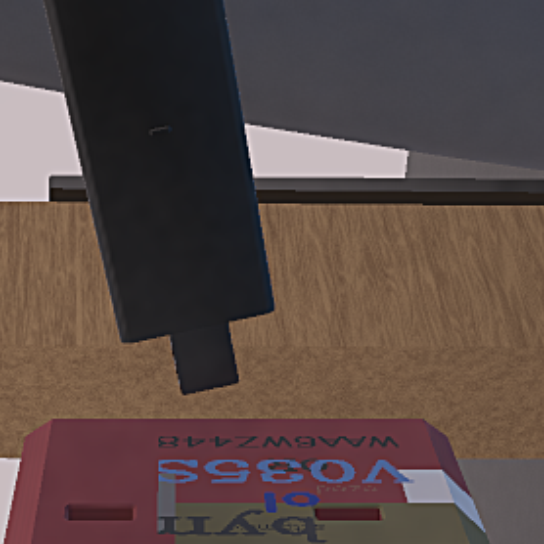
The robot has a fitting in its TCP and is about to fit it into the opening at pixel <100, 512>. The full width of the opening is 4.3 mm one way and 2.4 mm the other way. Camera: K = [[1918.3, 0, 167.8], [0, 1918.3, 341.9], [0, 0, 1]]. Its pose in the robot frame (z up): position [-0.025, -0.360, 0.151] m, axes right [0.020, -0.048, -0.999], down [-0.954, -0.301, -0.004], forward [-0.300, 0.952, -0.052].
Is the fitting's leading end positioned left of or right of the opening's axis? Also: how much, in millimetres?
7.0 mm right
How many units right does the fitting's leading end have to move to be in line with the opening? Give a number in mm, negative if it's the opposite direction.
-7.0
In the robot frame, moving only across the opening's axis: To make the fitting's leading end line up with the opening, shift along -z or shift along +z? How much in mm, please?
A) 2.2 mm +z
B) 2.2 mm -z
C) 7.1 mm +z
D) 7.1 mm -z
C
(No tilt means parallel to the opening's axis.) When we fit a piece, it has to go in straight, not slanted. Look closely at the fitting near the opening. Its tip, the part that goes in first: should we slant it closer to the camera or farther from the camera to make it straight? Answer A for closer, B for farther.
A
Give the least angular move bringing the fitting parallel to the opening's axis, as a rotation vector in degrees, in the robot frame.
[0, 11, 7]
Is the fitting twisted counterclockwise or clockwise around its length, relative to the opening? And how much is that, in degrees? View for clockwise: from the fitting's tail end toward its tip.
6° counterclockwise
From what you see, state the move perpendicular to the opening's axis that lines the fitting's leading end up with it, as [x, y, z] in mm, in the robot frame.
[-0.1, -1.4, 7.1]
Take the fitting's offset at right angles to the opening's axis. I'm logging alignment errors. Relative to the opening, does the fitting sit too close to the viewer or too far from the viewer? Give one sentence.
It sits too far from the viewer.
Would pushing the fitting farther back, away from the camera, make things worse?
Yes
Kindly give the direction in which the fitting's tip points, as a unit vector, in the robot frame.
[-0.97, 0.11, -0.21]
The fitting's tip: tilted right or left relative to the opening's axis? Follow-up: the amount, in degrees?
11° right
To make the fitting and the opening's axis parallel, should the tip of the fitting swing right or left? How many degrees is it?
11° left
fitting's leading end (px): (209, 383)
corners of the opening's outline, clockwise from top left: (68, 504), (133, 504), (133, 519), (66, 519)
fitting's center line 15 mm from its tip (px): (165, 165)
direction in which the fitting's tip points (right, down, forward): [0.18, 0.89, 0.41]
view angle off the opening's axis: 67°
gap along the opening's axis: 8.2 mm
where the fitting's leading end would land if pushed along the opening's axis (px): (208, 501)
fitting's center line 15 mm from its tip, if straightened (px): (210, 153)
